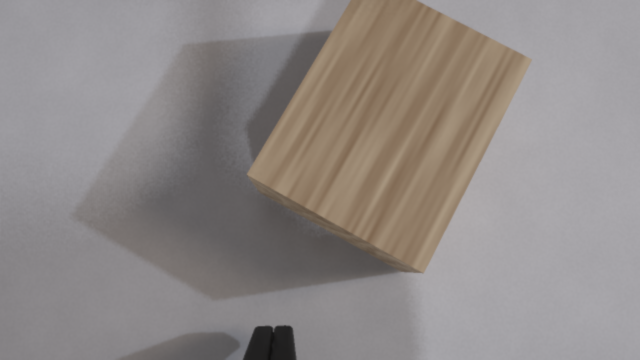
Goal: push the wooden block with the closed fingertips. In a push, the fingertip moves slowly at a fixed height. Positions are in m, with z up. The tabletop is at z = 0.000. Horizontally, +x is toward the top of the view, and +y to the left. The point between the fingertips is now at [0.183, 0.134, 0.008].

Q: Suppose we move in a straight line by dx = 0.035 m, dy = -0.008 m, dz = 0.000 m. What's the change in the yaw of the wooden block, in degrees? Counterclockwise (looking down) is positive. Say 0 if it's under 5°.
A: -7
